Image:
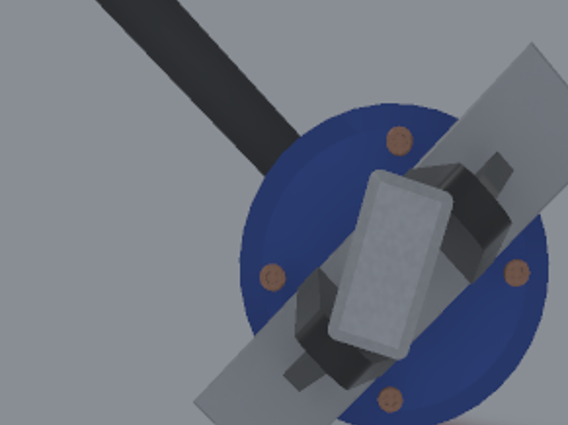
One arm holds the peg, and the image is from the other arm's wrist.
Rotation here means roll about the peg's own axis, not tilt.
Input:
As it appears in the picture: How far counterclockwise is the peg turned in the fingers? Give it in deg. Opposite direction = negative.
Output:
28
